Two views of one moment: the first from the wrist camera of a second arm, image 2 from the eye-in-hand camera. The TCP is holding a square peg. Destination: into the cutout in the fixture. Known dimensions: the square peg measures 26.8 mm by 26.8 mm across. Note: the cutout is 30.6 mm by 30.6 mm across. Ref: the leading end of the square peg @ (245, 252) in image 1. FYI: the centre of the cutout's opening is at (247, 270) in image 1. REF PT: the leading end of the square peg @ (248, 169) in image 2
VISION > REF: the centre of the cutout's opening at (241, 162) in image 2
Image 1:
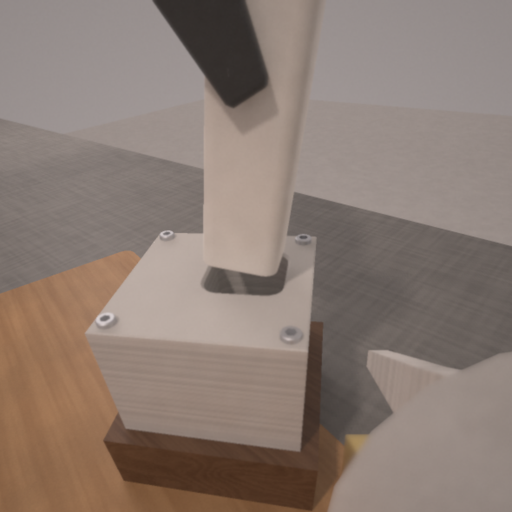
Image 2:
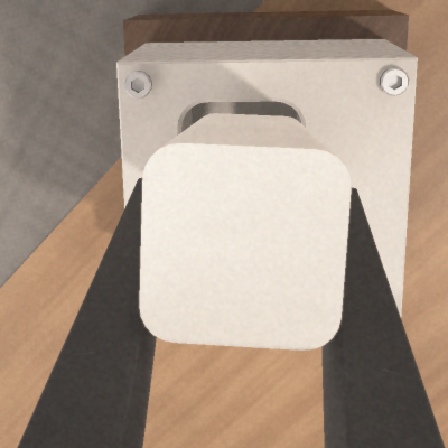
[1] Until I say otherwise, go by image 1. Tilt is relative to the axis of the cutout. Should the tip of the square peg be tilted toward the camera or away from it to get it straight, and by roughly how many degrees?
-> Toward the camera, 2°
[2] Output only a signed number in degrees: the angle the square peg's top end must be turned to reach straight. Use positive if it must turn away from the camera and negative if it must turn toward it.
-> 2
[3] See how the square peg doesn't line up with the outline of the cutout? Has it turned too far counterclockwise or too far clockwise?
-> clockwise
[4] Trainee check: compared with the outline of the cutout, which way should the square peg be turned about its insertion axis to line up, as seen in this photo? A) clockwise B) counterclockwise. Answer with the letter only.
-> B
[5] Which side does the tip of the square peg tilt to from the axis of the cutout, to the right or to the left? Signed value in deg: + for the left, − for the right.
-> 7
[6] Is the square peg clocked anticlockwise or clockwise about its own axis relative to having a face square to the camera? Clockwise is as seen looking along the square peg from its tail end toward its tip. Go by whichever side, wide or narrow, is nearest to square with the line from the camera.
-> clockwise
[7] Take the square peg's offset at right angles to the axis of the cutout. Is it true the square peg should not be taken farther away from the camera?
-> No
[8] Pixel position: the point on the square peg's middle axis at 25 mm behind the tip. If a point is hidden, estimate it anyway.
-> (251, 185)
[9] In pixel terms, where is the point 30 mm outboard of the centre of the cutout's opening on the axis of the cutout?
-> (242, 194)
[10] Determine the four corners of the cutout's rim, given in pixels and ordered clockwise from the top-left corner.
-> (218, 250), (289, 252), (282, 295), (199, 290)
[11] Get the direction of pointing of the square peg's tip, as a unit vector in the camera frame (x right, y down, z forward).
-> [-0.06, 0.74, 0.67]
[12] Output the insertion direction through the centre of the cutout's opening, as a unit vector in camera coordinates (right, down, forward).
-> [0.07, 0.76, 0.65]
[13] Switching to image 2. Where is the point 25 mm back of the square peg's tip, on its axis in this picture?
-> (247, 183)
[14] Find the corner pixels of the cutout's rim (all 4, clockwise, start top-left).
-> (180, 103), (302, 101), (300, 218), (183, 218)
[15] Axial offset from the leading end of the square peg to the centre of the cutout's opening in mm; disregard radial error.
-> 9.0 mm
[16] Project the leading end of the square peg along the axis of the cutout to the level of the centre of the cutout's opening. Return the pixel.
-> (248, 161)
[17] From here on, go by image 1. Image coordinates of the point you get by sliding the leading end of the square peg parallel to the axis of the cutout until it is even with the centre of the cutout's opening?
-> (246, 273)
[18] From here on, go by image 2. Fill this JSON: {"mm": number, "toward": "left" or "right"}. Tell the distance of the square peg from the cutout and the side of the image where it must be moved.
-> {"mm": 1.8, "toward": "left"}
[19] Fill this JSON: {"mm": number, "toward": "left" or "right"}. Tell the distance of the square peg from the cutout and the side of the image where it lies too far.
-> {"mm": 1.8, "toward": "right"}
